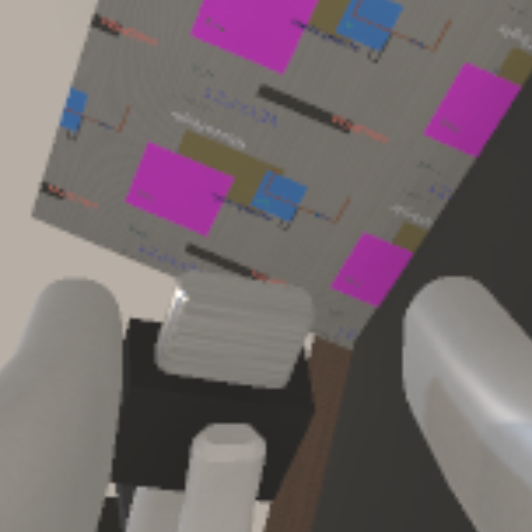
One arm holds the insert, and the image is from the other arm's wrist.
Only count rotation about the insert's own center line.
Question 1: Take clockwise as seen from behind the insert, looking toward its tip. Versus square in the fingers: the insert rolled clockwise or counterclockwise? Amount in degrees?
6 deg counterclockwise
